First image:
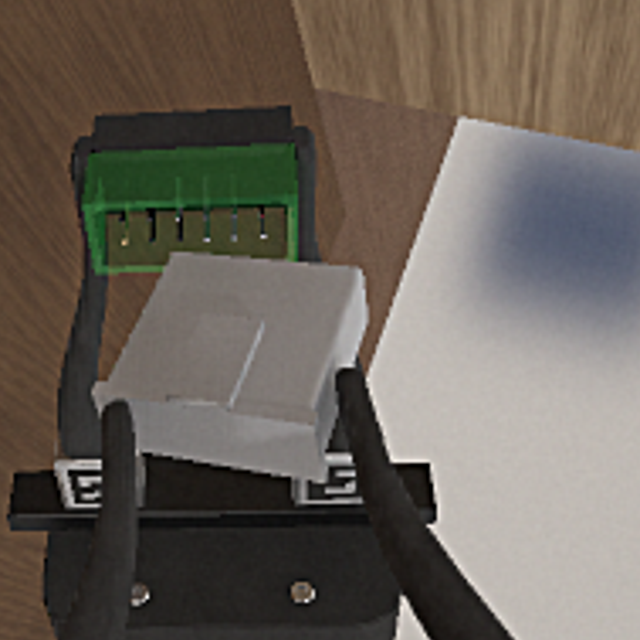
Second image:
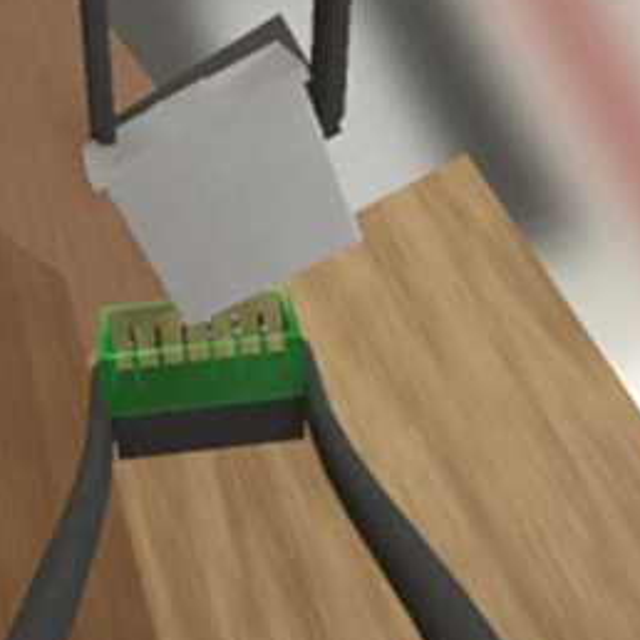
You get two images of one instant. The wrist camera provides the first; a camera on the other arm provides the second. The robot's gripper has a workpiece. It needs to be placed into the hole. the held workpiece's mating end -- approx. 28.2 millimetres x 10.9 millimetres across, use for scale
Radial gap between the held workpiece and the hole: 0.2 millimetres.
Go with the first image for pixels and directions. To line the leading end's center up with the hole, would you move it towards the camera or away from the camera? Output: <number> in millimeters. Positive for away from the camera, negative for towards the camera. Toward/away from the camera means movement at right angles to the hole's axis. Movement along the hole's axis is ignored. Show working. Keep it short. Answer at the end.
The first image: leading end at (269, 285), hole at (192, 236)
The second image: leading end at (263, 267), hole at (195, 321)
Let g be the gap along the axis, d the offset away from the first image's camera, and s the offset to the right in the first image
s ≈ 11.1 mm
In the first image it looks 6.8 mm out along the axis: 0.66 g + 0.75 d - 0.04 s = 6.8
In the second image it looks 6.7 mm out along the axis: 0.8 g - 0.6 d - 0.02 s = 6.7
Solving: g = 9.6 mm, d = 1.2 mm
Answer: -1.2
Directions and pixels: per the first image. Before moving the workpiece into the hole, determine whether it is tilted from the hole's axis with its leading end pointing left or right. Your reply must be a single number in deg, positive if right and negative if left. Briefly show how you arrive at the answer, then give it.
Leading end at (269, 285)
20 mm back along its center line: (225, 390)
If it were straight, that would be at (273, 392)
The difference has a component of 48.5 px left
At about 7.65 px/mm, that's 48.5 / 7.65 = 6.3 mm
Its back end leans asin(6.3 / 20) = 18° that way, so its leading end points right
Answer: 18
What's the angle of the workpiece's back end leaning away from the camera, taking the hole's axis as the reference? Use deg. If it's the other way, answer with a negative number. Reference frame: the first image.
2
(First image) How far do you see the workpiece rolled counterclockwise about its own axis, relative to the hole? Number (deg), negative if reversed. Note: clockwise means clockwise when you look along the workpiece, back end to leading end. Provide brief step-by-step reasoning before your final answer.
Across its leading end, its midline runs from (178, 277) to (366, 295)
Matched to the hole, that would run from (176, 267) to (366, 305)
So it's rolled about 8° counterclockwise
Answer: 8
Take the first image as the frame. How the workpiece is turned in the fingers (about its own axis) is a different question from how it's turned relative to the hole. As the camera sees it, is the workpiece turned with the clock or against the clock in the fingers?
against
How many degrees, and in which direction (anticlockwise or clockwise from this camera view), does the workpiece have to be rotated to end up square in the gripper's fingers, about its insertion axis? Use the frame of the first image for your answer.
5°, clockwise
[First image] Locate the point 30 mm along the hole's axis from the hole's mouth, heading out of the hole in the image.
(188, 389)
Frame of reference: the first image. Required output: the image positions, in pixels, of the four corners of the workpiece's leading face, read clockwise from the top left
(171, 249), (362, 266), (369, 322), (186, 303)
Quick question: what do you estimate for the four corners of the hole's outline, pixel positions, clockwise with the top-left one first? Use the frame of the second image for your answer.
(106, 311), (279, 290), (291, 331), (105, 354)
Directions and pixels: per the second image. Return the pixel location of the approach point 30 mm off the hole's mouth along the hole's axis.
(173, 146)
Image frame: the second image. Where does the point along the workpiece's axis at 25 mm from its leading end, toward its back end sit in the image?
(194, 127)
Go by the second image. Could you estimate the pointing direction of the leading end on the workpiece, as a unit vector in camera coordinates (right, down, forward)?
[0.44, 0.71, 0.54]
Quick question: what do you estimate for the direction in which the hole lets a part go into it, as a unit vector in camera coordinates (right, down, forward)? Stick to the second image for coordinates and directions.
[0.13, 0.81, 0.57]
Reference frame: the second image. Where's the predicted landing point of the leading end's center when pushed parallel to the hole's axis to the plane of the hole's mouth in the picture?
(266, 318)
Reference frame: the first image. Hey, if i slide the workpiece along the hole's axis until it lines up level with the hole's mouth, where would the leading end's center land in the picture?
(267, 241)
